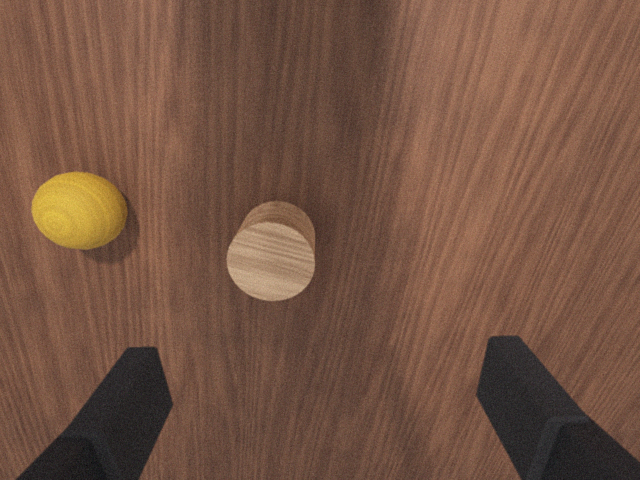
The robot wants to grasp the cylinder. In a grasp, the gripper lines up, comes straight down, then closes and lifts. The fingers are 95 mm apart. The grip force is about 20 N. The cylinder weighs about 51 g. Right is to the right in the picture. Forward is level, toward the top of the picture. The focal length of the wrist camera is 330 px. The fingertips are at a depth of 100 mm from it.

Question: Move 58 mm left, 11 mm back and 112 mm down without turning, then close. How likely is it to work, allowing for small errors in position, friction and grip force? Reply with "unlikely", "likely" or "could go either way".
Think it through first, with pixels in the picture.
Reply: Open fingertips: (151, 251) and (302, 246)
Their height above the table: 25 mm
Way in: a finger hits the cylinder at (303, 239).
Answer: unlikely

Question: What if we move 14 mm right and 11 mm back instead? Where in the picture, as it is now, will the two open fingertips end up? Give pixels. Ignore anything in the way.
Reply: (217, 402) and (518, 393)

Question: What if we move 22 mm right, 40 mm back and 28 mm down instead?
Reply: (262, 394) and (483, 388)

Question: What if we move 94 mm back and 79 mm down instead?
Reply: (245, 391) and (395, 387)

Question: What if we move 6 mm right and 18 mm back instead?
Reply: (194, 419) and (486, 410)

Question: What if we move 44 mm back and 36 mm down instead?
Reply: (217, 388) and (425, 382)
